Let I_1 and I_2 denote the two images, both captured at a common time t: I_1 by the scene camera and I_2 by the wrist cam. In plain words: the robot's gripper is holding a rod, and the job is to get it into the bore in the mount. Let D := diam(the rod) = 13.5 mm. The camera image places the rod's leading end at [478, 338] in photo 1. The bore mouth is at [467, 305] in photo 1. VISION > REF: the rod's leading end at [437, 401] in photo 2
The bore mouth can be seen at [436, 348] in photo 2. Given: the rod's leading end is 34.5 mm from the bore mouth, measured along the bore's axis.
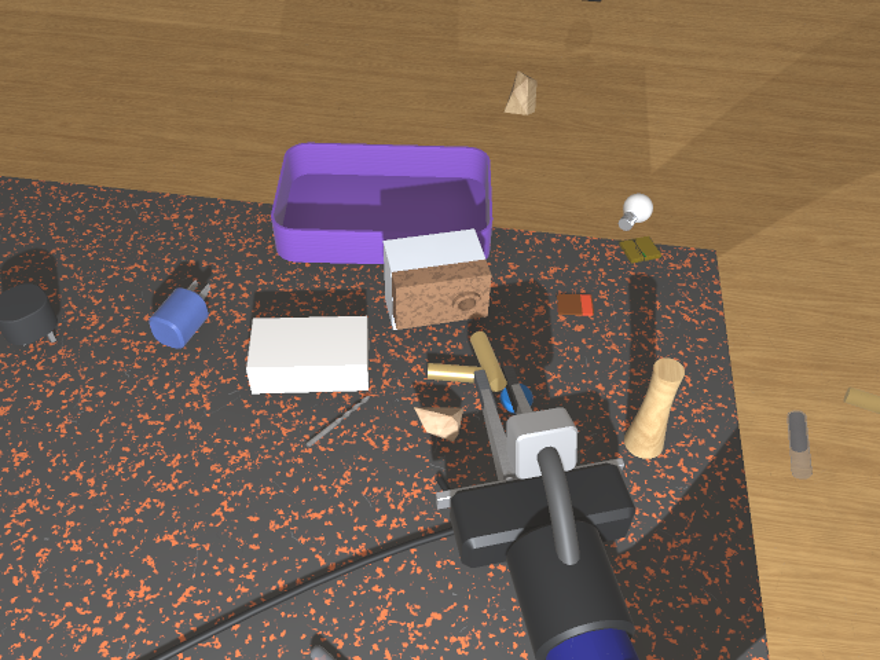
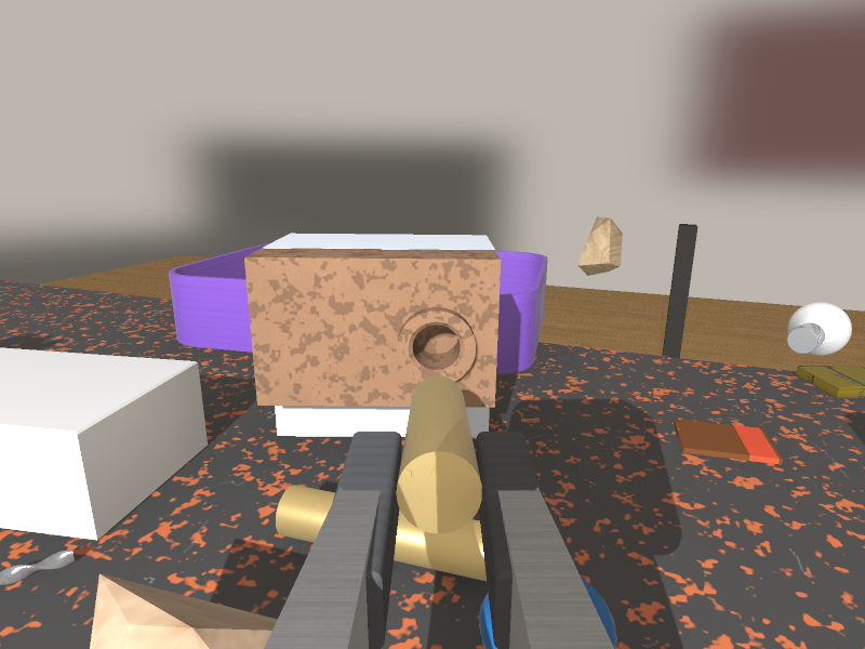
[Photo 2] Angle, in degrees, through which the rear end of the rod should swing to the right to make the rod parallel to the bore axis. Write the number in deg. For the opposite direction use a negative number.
0
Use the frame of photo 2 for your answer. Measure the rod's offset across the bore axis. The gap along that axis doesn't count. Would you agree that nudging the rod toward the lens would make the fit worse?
No
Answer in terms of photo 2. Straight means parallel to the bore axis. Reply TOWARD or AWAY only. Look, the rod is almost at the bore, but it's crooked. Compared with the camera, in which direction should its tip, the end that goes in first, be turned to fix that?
TOWARD
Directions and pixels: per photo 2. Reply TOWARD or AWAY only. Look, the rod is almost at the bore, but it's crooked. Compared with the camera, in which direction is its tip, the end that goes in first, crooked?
AWAY
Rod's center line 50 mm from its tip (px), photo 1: [495, 378]
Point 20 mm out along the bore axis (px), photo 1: [473, 323]
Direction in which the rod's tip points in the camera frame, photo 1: [-0.22, -0.60, 0.77]
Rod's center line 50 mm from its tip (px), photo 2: [439, 475]
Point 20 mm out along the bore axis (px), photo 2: [436, 371]
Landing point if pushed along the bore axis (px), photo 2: [438, 356]
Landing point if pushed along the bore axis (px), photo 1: [468, 307]
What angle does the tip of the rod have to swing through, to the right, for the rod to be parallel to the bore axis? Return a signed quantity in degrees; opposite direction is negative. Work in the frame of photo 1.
3
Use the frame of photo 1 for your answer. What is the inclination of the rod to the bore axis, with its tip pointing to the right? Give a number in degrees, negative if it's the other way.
-3
